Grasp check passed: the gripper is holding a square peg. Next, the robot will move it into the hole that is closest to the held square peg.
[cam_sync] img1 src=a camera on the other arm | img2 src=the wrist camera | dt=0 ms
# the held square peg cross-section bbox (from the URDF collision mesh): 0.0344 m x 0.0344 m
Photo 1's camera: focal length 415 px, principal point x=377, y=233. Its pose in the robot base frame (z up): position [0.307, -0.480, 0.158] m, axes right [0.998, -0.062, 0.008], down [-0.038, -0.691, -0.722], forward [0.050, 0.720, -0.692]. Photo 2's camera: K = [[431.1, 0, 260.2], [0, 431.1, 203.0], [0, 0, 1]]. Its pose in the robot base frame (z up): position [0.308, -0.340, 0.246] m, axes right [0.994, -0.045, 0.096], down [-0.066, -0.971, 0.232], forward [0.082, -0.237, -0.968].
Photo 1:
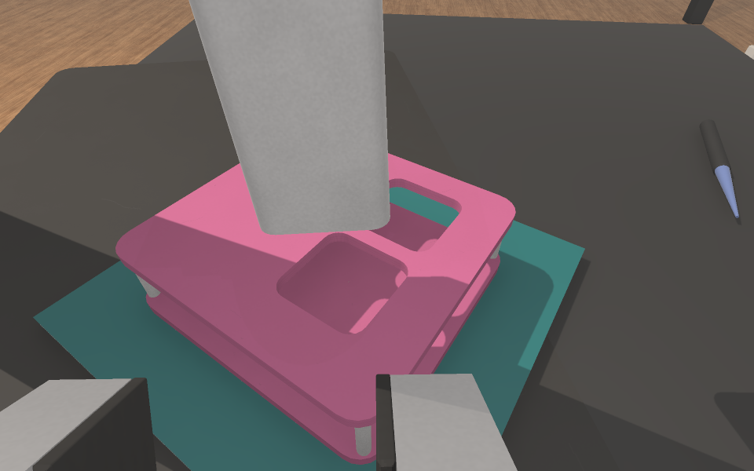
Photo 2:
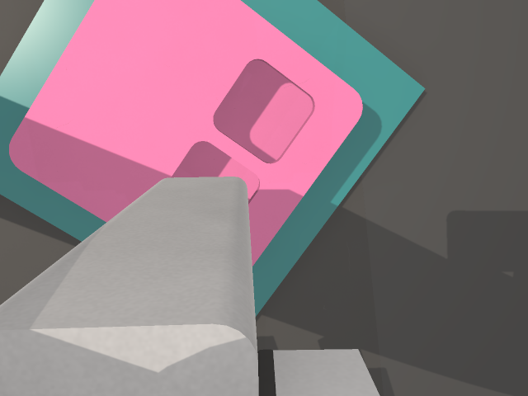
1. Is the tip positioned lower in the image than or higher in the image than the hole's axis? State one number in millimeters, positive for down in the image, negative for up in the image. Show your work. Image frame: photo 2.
Tip at x=203, y=221, hole at x=210, y=190
Gap along the axis ≈ 41.6 mm
Pushed straight in, it lands at x=206, y=197
Its miss has a component of 6.8 px down in the image
Scale that way ≈ 2.05 px/mm
Offset = 6.8 / 2.05 = 3.3 mm
Final answer: 3.3

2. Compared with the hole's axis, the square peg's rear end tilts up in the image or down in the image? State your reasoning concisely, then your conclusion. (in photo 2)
Tip at x=203, y=221
50 mm back along its center line: x=186, y=265
If it were straight, that would be at x=197, y=271
The difference has a component of 6.2 px up in the image
At about 3.46 px/mm, that's 6.2 / 3.46 = 1.8 mm
Its rear end leans asin(1.8 / 50) = 2° that way, so its tip points down in the image
Final answer: up

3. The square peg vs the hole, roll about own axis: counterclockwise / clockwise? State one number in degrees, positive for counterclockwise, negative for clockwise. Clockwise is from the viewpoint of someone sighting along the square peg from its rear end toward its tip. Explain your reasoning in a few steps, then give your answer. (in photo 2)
Across its tip, its midline runs from x=158, y=222 to x=248, y=220
Matched to the hole, that would run from x=165, y=196 to x=240, y=245
So it's rolled about 36° counterclockwise
Final answer: 36

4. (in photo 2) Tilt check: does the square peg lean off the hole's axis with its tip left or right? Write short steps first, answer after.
Tip at x=203, y=221
50 mm back along its center line: x=186, y=265
If it were straight, that would be at x=197, y=271
The difference has a component of 10.3 px left
At about 3.73 px/mm, that's 10.3 / 3.73 = 2.8 mm
Its rear end leans asin(2.8 / 50) = 3° that way, so its tip points right
Final answer: right
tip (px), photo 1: x=328, y=192
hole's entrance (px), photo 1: x=343, y=277
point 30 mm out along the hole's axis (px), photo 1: x=338, y=215
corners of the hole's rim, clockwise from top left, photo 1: x=268, y=288, x=335, y=228, x=414, y=267, x=354, y=341
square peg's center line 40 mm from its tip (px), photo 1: x=305, y=46
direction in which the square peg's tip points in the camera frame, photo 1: [0.05, 0.74, 0.67]
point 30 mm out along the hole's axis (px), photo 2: x=209, y=205
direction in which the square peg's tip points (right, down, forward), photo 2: [-0.04, -0.20, 0.98]
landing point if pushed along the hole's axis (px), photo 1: x=336, y=284

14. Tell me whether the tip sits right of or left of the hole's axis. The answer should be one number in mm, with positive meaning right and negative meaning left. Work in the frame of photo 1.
-2.6

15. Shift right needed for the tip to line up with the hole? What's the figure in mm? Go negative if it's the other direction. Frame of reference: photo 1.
2.6
